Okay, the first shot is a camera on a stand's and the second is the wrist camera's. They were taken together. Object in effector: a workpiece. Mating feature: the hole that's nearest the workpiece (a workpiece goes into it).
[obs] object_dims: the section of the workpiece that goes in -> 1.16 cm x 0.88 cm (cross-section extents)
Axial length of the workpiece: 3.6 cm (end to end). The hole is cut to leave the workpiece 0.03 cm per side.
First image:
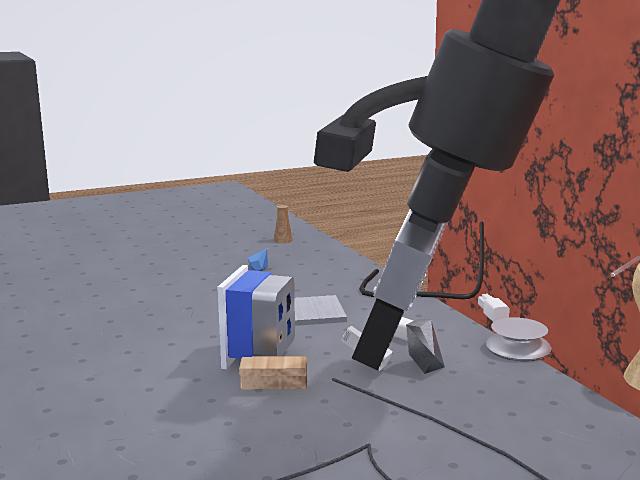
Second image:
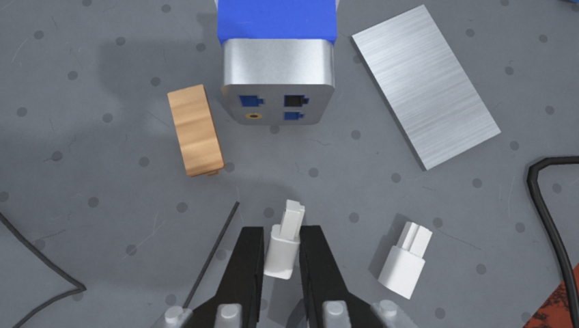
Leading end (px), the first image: (346, 333)
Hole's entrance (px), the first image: (288, 327)
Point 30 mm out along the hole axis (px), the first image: (327, 331)
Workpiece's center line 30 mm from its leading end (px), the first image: (379, 356)
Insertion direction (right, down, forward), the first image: [-0.96, -0.07, 0.26]
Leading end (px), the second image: (293, 205)
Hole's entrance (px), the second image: (291, 116)
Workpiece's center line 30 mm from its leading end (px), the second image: (279, 258)
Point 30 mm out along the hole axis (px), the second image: (292, 176)
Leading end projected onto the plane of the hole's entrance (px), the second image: (291, 116)
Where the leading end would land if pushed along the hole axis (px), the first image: (288, 327)
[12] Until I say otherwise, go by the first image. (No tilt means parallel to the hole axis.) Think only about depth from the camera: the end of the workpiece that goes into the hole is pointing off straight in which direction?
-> Away from the camera
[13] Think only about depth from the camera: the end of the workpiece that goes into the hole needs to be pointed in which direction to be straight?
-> Toward the camera
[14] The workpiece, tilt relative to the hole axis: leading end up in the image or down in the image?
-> Up
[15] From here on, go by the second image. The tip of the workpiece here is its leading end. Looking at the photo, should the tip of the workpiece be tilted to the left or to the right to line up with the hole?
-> To the left.
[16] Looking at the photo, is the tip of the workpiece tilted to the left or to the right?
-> To the right.
